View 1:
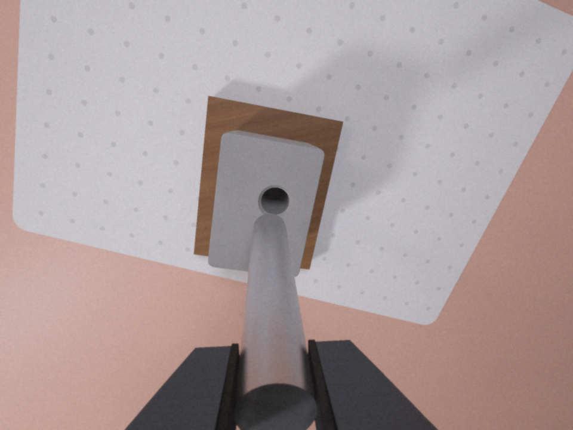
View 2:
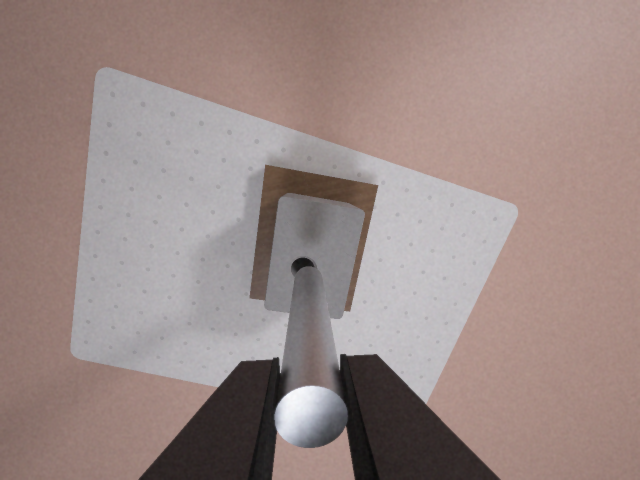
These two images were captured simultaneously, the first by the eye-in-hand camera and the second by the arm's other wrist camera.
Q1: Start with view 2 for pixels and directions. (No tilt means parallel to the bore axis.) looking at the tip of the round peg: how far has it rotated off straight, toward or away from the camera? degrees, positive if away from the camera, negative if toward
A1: +3°

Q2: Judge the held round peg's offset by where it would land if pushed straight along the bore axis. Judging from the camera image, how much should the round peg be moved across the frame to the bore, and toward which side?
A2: 3 mm toward the left

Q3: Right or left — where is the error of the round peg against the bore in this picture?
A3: Right

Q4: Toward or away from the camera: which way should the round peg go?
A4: Away from the camera

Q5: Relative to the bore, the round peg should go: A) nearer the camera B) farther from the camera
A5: B

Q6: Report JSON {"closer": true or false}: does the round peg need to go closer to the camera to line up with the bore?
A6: {"closer": false}
